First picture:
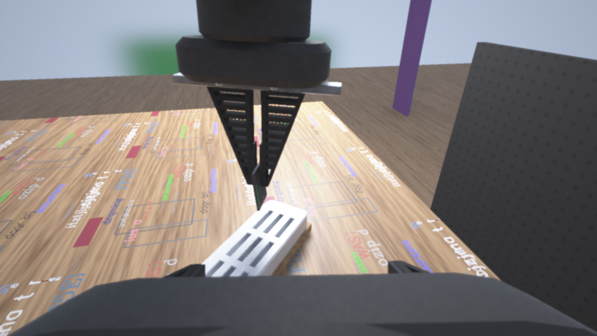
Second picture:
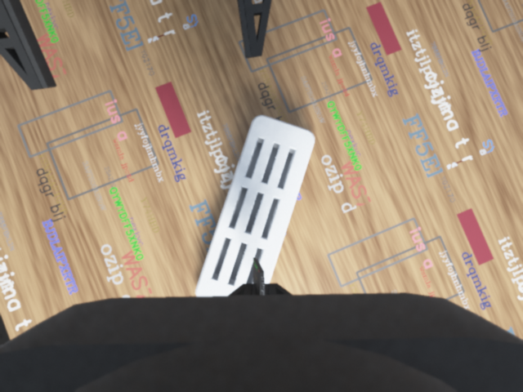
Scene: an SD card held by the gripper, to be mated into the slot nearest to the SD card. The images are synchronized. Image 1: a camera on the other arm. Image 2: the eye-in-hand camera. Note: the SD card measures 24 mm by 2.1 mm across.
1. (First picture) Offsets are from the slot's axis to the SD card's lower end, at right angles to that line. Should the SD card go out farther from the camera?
No
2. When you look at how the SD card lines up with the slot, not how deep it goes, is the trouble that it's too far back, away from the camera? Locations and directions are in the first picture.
Yes
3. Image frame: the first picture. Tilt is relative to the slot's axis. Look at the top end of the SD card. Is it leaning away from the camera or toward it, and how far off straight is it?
Away from the camera, 3 degrees
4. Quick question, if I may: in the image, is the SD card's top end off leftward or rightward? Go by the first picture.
It is off 5° leftward.
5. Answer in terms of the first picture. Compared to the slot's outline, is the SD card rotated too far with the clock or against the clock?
against
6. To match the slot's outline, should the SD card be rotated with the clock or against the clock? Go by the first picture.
with
